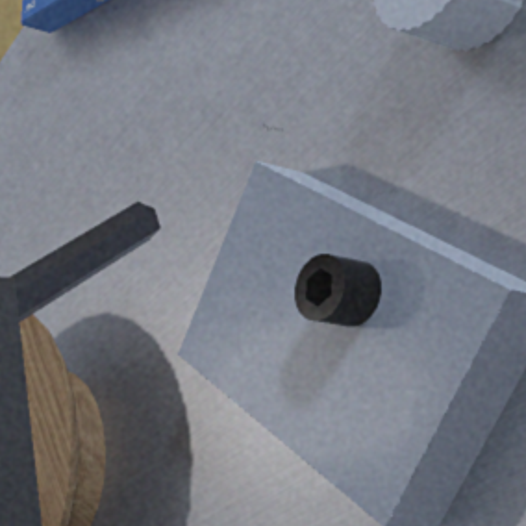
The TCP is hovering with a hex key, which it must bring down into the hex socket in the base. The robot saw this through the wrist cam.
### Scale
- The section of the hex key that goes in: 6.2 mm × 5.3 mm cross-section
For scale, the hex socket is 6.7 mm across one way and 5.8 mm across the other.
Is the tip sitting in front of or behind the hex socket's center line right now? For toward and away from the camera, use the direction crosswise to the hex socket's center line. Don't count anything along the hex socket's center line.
In front
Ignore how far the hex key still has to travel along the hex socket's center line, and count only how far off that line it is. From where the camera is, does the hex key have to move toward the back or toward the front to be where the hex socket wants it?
back
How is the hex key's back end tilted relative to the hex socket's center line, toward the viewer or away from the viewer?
Toward
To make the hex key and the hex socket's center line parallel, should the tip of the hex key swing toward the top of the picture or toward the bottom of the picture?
Down
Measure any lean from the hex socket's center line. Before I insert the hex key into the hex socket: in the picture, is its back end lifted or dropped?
Dropped
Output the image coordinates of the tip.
[145, 219]
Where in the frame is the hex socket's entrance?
[318, 287]
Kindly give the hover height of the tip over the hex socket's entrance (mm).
38 mm
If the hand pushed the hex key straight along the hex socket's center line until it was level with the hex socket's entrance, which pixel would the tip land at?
[330, 257]
